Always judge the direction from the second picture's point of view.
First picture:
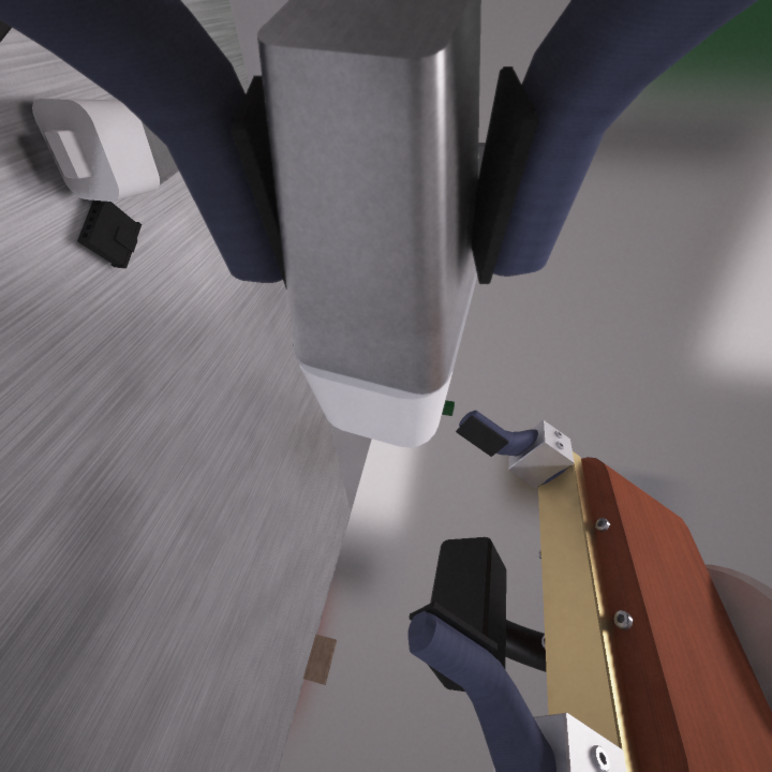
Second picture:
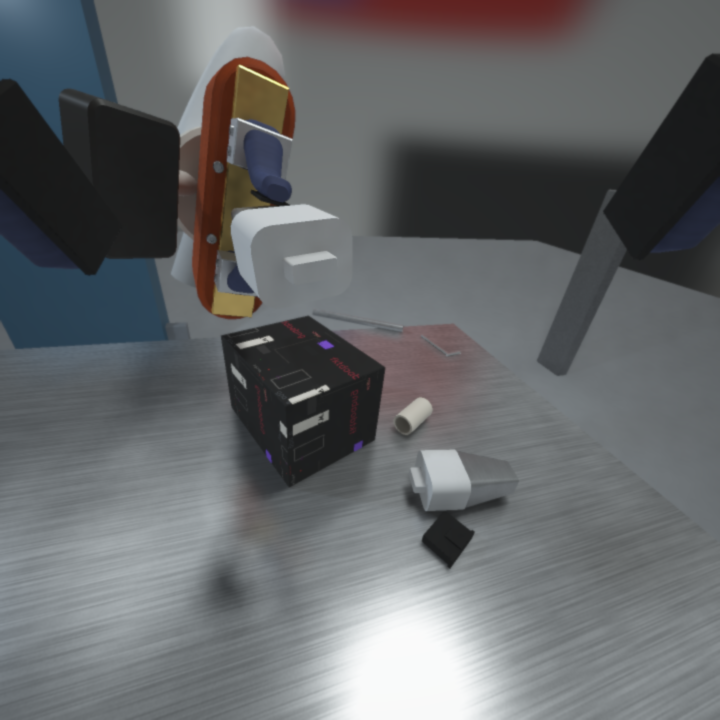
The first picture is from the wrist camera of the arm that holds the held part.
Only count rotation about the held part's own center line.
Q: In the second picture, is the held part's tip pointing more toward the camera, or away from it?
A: Toward
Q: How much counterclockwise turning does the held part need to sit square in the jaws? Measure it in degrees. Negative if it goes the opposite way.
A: -18
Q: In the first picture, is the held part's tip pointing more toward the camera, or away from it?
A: Away
